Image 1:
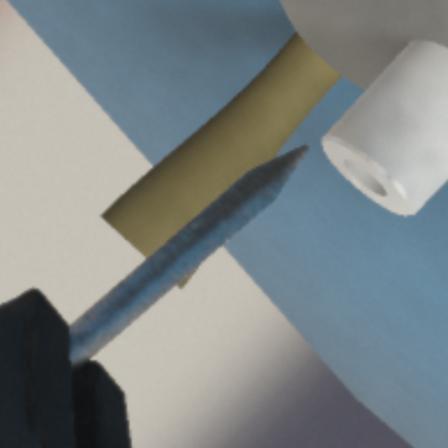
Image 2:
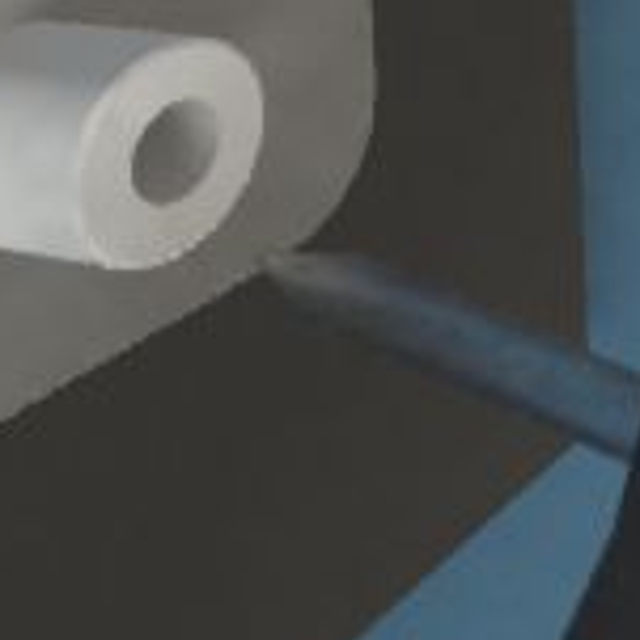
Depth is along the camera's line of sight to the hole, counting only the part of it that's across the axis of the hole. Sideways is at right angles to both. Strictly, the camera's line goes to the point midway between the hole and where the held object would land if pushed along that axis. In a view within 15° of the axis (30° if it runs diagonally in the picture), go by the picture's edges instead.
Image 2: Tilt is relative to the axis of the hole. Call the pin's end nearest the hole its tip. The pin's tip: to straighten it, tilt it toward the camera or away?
Away, by 6°.
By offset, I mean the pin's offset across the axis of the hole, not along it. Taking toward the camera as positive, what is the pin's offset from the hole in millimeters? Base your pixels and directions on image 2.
-6.8 mm
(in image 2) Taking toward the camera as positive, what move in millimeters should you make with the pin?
6.8 mm
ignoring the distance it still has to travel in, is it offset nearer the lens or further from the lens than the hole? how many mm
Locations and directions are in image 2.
further from the lens, 6.8 mm
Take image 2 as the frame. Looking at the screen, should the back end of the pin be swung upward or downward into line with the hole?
upward
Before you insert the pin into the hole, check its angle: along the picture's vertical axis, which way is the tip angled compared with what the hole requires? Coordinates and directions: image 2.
Up
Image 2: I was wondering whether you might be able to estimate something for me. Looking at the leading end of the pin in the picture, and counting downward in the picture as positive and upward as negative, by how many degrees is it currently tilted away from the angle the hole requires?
-10°
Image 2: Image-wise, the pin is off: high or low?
Low
